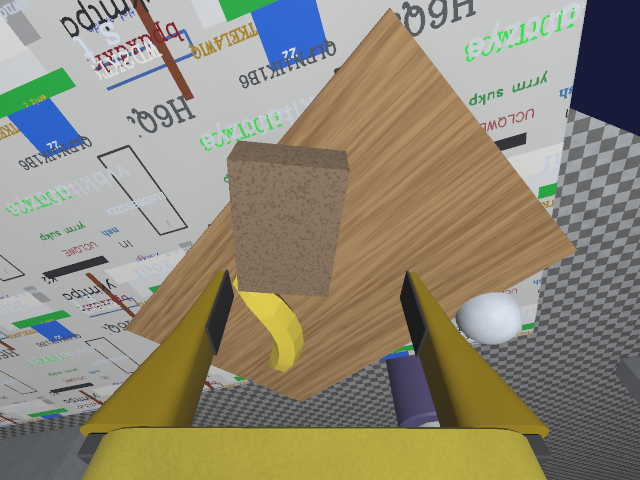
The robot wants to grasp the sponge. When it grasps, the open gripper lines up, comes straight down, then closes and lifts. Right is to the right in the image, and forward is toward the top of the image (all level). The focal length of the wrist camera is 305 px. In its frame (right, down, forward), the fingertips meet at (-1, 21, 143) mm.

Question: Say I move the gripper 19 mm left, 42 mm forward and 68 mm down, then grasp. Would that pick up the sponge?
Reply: No

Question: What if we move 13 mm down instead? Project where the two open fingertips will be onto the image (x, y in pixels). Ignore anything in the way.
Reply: (237, 264) and (396, 265)

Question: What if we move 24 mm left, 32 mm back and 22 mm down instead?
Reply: (209, 294) and (345, 295)
